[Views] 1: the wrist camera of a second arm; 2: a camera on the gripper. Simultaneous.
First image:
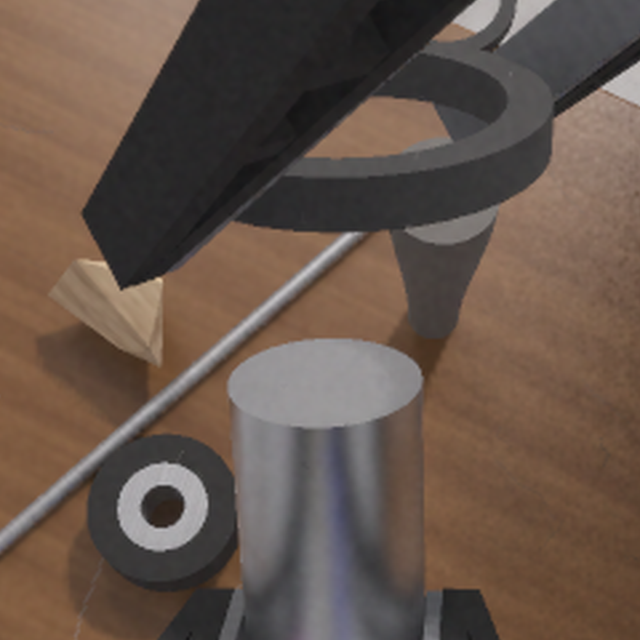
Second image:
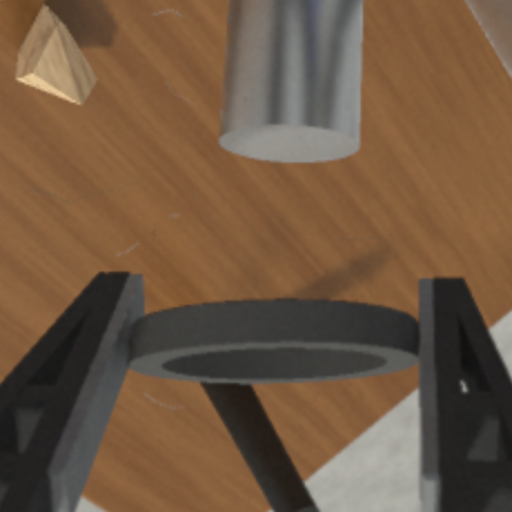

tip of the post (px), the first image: [325, 380]
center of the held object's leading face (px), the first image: [352, 149]
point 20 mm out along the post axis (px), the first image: [318, 210]
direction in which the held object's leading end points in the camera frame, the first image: [0.00, 0.88, 0.47]
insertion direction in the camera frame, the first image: [-0.01, 0.91, 0.42]
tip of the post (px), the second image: [289, 144]
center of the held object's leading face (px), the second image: [275, 325]
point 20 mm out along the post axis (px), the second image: [283, 276]
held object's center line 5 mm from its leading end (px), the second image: [275, 361]
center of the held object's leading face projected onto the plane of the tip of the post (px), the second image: [285, 135]
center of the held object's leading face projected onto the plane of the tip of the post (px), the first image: [360, 395]
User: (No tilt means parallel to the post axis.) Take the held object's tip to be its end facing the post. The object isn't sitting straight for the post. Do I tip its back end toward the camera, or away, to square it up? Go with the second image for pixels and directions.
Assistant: Away
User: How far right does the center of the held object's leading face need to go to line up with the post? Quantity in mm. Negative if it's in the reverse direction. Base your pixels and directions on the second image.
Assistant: 0.7
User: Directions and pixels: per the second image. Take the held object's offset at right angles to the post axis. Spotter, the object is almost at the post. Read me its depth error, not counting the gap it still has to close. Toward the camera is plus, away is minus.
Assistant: +5.3 mm
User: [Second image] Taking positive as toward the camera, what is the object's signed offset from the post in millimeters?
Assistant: +5.3 mm
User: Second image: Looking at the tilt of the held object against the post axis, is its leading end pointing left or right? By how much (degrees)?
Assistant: left, 2°
